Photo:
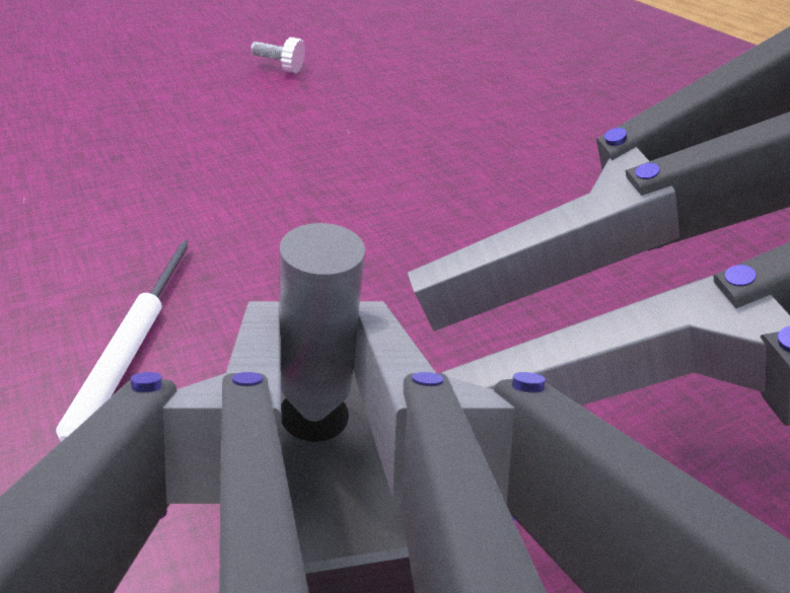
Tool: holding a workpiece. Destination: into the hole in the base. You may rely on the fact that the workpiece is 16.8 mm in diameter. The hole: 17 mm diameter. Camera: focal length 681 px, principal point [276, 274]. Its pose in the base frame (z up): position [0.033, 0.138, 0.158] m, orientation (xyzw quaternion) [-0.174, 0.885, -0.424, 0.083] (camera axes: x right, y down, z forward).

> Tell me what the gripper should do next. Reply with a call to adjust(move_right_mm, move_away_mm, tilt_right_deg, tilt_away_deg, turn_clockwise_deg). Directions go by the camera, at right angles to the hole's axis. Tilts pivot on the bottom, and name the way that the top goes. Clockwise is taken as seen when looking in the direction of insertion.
adjust(0.0, 0.0, 0, 0, 0)

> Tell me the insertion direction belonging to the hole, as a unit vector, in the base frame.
[0.00, 0.00, -1.00]

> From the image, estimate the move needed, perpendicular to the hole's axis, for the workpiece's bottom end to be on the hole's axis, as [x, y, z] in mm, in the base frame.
[0.0, 0.0, 0.0]

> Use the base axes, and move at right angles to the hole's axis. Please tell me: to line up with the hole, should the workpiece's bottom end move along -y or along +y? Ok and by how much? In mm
0.0 mm
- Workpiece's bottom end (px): [314, 410]
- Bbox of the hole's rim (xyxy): [279, 387, 348, 441]
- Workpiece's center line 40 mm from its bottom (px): [320, 284]
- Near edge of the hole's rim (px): [312, 441]
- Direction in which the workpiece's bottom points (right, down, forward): [0.00, 0.78, 0.63]
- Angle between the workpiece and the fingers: 64 degrees
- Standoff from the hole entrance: 1.0 mm
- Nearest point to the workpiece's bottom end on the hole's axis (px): [314, 410]
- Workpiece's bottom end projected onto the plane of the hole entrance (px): [313, 413]
